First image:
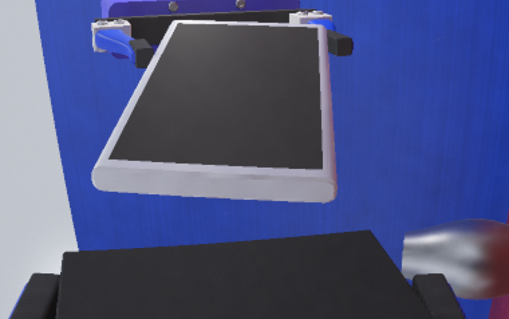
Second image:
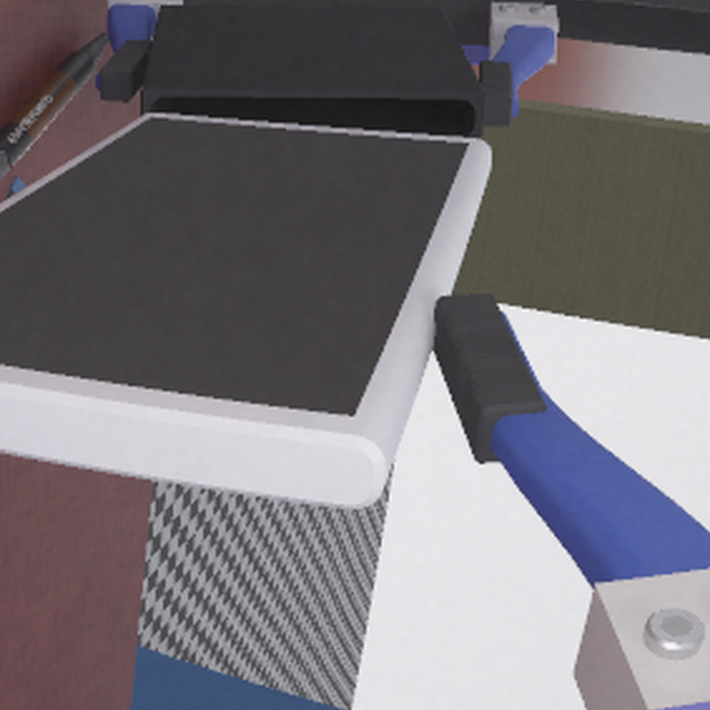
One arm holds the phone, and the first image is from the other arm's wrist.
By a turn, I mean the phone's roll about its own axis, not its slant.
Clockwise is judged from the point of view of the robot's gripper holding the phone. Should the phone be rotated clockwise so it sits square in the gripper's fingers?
no

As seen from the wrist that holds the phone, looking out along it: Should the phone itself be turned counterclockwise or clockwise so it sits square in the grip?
counterclockwise

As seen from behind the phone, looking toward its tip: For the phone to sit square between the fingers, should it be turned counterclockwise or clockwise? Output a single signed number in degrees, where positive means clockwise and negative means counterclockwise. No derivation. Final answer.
-2
